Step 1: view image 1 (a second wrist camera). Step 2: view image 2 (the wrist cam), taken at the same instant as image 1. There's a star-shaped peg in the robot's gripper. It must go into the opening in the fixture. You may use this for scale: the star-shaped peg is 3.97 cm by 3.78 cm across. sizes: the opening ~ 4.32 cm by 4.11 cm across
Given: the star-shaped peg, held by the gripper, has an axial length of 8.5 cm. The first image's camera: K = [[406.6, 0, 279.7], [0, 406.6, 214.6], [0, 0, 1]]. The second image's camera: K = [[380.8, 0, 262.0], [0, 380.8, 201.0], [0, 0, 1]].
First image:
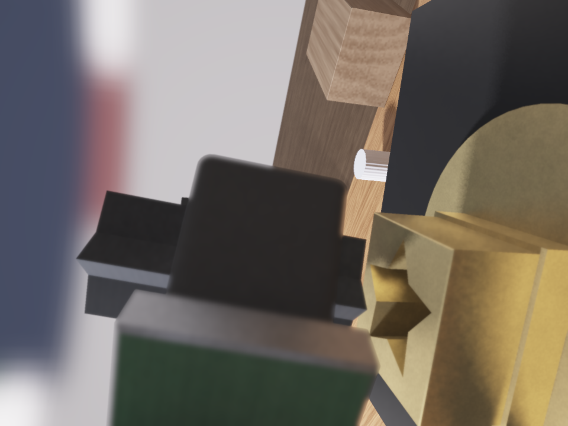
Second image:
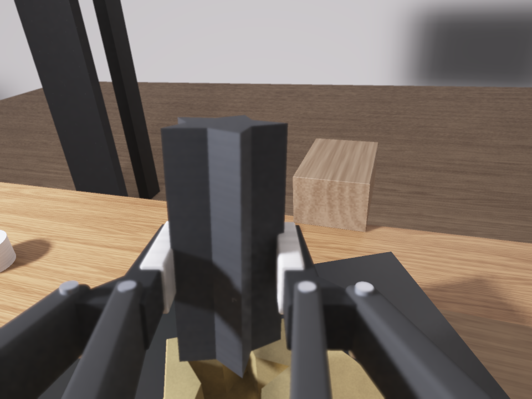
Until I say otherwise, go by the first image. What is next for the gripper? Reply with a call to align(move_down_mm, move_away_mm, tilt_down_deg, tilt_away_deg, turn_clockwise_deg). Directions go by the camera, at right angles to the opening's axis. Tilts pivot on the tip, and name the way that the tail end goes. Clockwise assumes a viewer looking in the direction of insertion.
align(3.3, -7.7, 8, -6, -10)
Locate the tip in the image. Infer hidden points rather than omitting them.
(350, 293)
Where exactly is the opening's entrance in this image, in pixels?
(392, 304)
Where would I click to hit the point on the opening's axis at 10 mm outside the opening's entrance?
(364, 303)
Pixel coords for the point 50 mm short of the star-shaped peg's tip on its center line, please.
(207, 268)
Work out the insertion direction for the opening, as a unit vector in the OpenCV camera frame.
[0.98, 0.07, 0.20]
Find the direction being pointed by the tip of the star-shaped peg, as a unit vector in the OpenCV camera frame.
[0.98, 0.19, 0.08]
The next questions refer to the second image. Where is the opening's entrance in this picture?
(232, 377)
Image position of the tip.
(228, 339)
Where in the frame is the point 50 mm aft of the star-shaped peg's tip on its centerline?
(225, 222)
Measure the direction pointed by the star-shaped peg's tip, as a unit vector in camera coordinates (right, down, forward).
[-0.01, 0.94, 0.34]
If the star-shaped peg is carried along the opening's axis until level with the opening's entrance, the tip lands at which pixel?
(230, 359)
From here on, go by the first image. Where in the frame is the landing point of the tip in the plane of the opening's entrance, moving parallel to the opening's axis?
(382, 294)
